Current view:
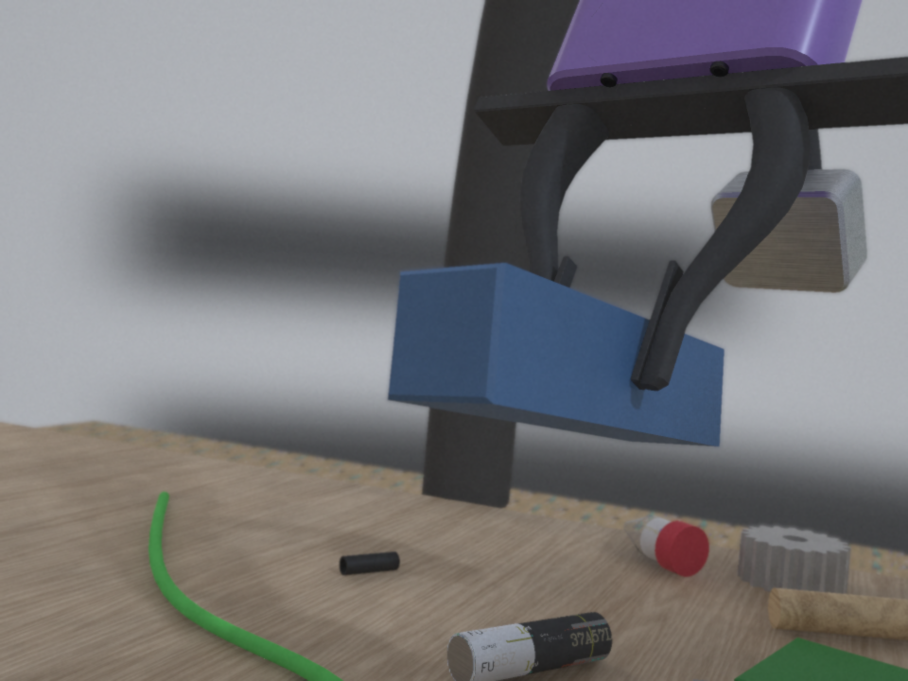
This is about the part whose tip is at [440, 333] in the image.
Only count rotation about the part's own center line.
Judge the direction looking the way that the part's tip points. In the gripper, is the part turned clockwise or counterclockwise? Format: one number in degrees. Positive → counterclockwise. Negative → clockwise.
-6
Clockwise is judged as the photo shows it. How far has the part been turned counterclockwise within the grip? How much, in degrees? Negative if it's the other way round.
6
